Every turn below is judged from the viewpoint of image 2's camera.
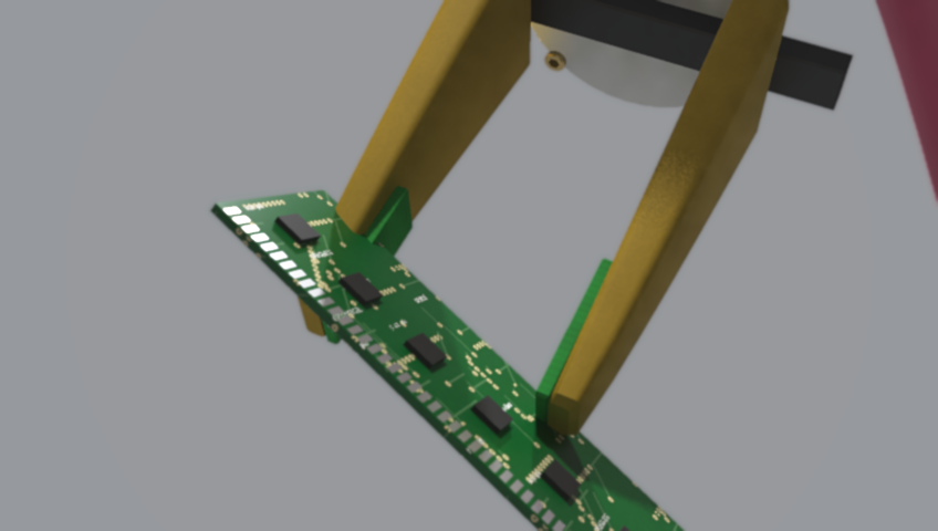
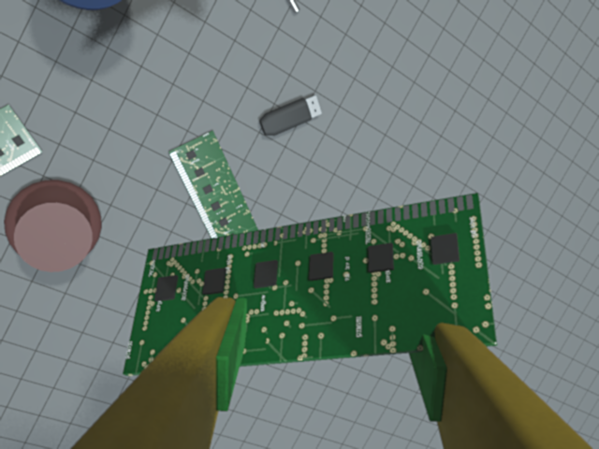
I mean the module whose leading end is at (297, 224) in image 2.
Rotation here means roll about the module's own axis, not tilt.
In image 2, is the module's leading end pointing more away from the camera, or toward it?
away
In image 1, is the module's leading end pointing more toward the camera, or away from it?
toward
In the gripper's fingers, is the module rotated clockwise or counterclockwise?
counterclockwise
